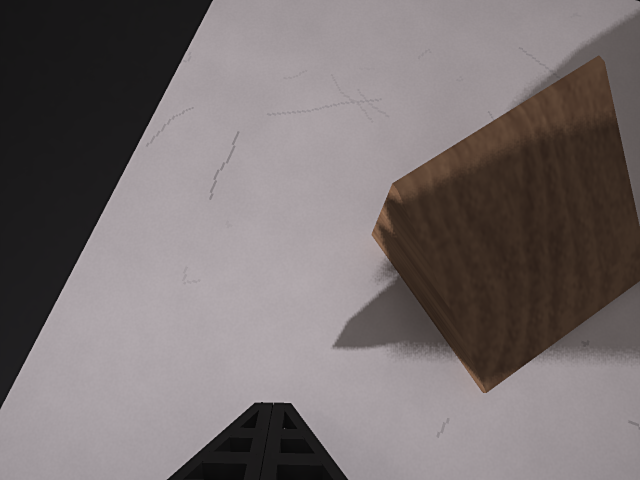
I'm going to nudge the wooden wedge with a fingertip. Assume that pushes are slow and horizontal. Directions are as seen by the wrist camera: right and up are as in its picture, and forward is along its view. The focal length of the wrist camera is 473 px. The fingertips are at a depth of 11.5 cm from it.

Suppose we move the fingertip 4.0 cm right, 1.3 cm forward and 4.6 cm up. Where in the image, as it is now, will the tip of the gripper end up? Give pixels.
(427, 224)

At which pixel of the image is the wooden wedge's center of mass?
(507, 219)

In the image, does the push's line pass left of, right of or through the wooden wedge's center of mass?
Left of it

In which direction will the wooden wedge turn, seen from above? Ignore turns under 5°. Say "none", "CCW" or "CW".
CW

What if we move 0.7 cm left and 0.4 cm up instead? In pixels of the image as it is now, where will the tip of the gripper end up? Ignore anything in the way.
(243, 392)

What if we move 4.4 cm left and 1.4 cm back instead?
(61, 433)
